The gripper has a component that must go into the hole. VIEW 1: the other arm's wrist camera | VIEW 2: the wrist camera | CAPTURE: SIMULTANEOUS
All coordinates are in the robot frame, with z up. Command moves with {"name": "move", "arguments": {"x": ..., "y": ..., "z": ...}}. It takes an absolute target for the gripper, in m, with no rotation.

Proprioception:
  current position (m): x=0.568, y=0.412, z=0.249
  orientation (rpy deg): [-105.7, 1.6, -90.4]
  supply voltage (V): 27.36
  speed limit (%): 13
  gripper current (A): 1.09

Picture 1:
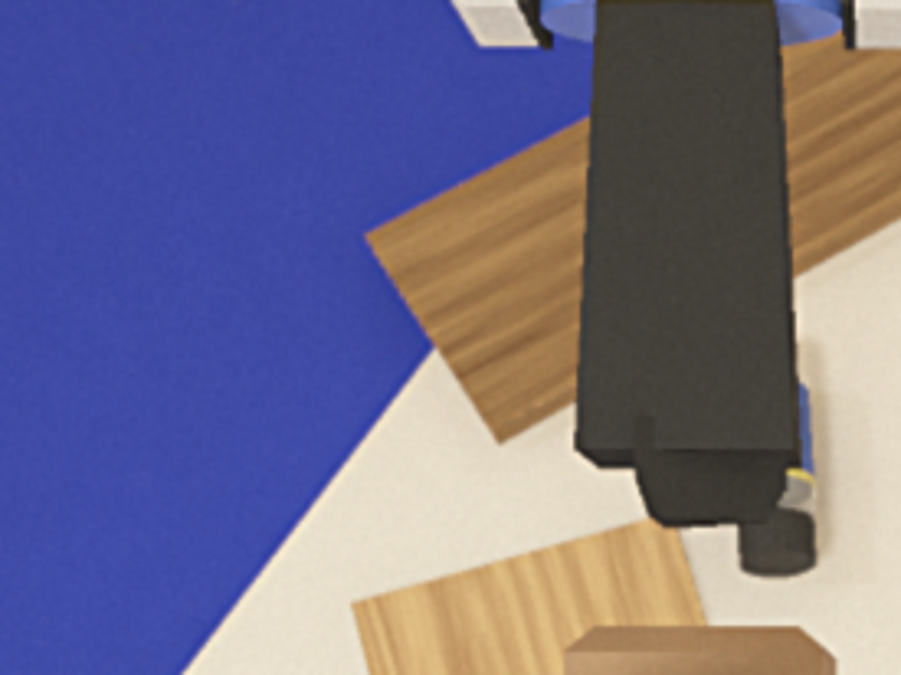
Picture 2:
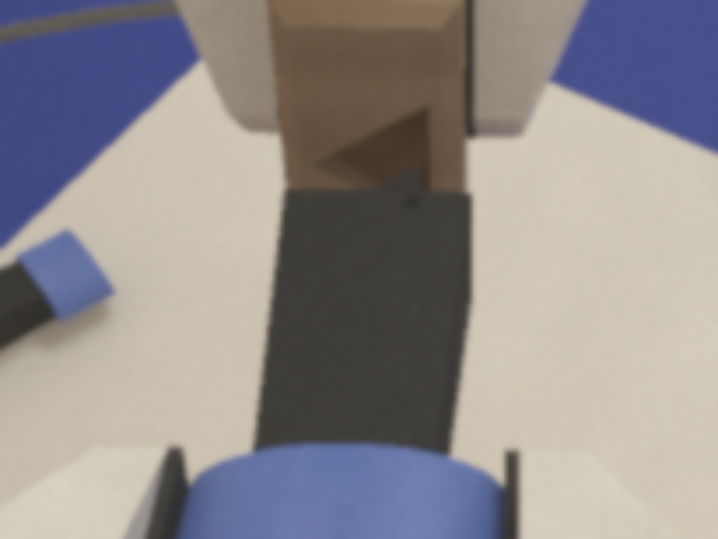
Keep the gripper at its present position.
{"name": "move", "arguments": {"x": 0.568, "y": 0.412, "z": 0.249}}
